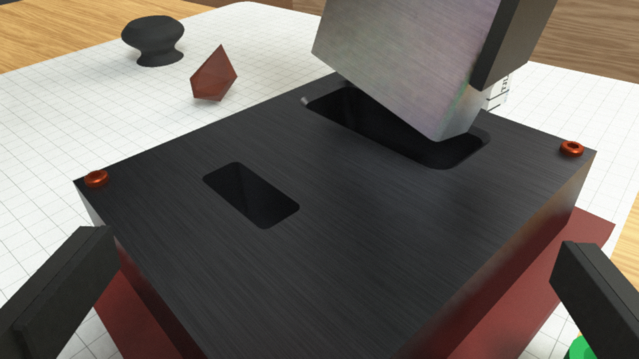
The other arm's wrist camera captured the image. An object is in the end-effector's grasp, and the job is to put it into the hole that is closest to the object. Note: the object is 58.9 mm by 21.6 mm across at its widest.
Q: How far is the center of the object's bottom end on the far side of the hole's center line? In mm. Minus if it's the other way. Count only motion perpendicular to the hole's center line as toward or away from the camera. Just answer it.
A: 3.3
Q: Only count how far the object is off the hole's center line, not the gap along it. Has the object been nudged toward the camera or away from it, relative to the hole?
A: Away from it
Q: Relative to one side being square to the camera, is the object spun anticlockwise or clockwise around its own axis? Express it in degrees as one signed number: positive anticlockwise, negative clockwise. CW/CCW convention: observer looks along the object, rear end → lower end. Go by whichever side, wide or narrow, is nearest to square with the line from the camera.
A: -31
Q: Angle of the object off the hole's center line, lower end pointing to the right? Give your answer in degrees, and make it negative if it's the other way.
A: -19
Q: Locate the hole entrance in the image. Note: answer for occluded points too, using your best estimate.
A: (387, 117)
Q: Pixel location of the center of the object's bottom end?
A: (385, 89)
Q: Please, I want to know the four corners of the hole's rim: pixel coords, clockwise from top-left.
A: (299, 101), (348, 80), (489, 135), (442, 169)
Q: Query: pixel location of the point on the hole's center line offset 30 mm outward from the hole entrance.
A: (392, 30)
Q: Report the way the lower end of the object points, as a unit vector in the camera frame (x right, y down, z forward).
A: [-0.29, 0.76, 0.58]
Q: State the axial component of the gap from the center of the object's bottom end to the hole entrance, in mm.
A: 8.9
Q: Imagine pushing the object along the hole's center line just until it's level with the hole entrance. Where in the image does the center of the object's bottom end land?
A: (384, 112)
